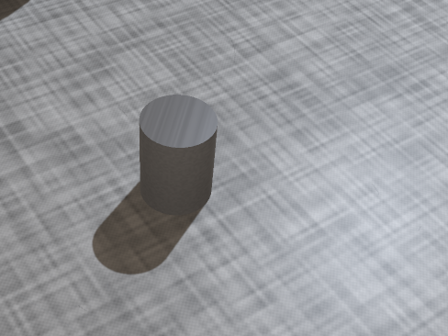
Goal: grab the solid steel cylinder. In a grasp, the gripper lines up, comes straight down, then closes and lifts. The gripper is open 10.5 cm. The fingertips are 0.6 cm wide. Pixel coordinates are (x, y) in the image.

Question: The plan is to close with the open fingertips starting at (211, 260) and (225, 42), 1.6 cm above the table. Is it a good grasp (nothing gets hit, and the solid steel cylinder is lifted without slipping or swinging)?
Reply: No
